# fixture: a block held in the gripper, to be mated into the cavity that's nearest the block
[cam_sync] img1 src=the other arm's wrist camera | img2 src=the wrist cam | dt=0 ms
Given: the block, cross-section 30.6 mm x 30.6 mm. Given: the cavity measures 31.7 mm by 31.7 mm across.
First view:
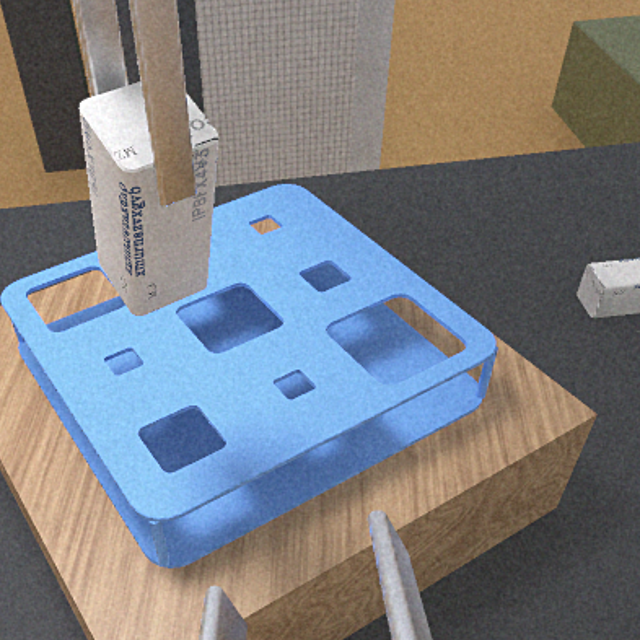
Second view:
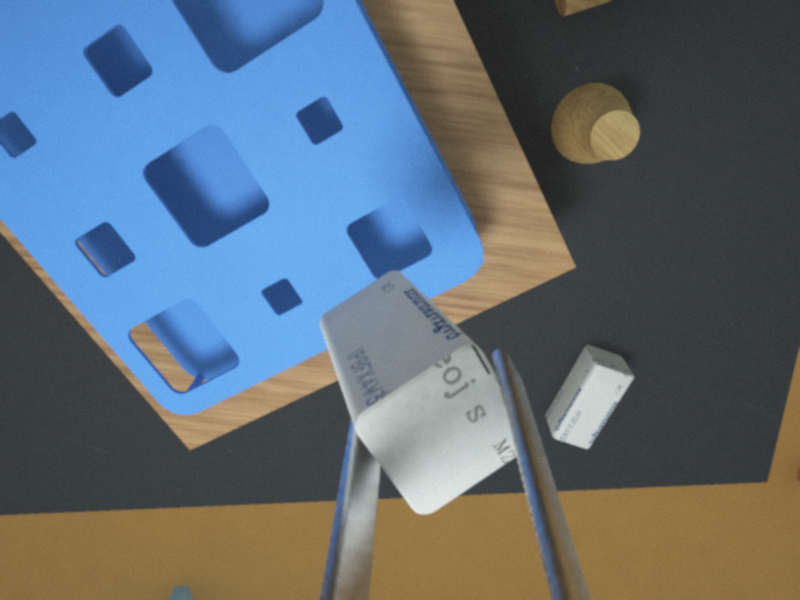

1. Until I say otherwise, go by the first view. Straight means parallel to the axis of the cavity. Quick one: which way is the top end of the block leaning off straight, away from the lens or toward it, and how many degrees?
Toward the lens, 16°
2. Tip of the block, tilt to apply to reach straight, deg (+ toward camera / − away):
16°
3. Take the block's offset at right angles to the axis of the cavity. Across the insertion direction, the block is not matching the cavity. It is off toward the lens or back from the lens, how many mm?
Toward the lens, 1 mm.
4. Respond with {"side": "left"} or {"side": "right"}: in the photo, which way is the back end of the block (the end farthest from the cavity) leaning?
{"side": "right"}
